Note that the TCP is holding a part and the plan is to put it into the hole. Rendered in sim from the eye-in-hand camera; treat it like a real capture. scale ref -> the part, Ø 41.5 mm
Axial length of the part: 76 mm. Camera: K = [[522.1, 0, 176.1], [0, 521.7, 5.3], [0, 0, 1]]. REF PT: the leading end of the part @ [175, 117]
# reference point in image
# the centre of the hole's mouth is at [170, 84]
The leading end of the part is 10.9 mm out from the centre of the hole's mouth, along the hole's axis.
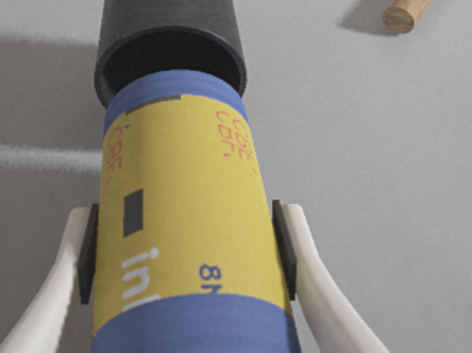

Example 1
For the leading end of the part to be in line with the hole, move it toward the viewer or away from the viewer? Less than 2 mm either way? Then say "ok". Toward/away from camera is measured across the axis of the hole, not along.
toward
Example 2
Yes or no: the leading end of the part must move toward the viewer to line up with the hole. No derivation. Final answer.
yes
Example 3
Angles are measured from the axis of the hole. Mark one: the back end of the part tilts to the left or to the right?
right
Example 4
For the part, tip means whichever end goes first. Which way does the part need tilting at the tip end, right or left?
Right
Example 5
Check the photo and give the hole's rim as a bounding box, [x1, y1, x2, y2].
[100, 30, 240, 130]
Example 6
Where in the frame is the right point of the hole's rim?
[240, 82]
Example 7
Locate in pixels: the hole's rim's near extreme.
[168, 30]
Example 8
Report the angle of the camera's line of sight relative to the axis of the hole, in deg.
45.1 degrees
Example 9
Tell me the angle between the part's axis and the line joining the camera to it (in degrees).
47.7 degrees
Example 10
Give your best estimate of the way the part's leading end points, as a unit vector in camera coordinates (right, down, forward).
[-0.07, -0.58, 0.81]
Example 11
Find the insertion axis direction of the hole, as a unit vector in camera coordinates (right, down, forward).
[-0.03, -0.59, 0.80]
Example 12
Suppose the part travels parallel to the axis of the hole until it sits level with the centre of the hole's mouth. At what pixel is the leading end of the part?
[174, 90]
